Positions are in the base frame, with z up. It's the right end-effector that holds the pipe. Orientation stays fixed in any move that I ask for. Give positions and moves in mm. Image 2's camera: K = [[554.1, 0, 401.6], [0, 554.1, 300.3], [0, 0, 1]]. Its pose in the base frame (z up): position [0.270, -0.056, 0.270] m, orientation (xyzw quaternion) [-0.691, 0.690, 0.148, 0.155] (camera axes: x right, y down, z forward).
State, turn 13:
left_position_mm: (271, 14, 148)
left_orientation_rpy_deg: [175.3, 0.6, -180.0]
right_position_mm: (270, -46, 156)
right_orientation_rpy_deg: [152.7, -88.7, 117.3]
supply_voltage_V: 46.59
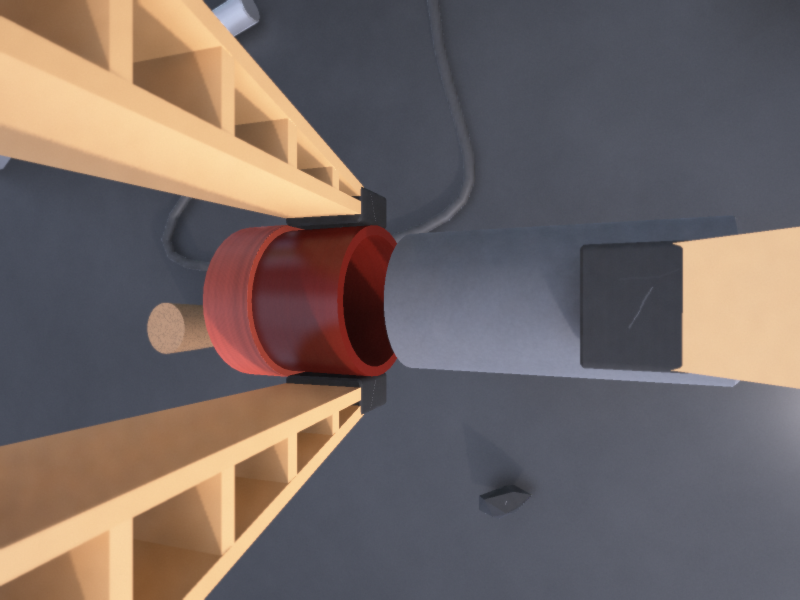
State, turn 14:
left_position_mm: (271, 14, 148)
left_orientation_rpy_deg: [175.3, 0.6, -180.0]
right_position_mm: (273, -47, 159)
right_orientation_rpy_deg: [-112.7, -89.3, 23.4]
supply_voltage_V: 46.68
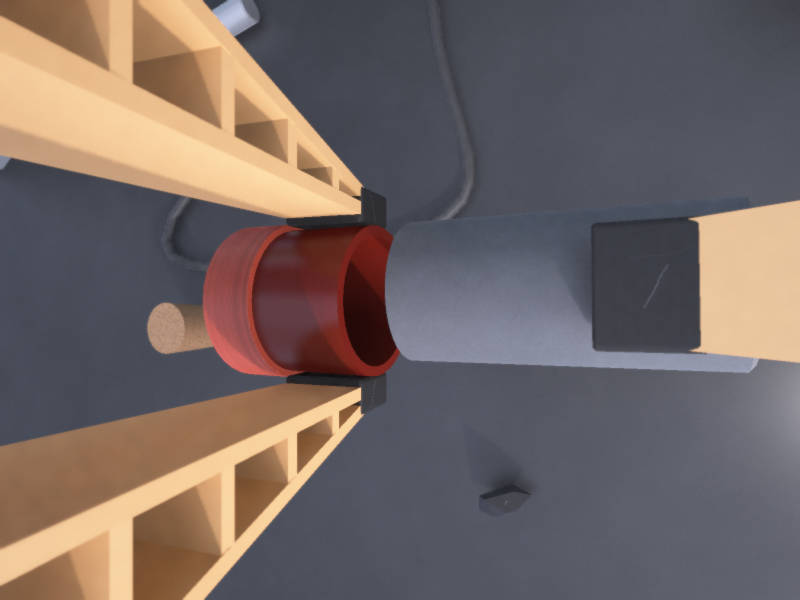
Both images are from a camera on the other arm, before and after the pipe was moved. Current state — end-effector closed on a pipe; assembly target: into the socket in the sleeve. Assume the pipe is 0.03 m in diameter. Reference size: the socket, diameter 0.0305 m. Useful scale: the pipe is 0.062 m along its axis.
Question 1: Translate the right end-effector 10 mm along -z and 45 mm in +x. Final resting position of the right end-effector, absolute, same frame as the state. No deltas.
(318, -47, 149)
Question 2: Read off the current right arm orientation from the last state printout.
[-112.7, -89.3, 23.4]
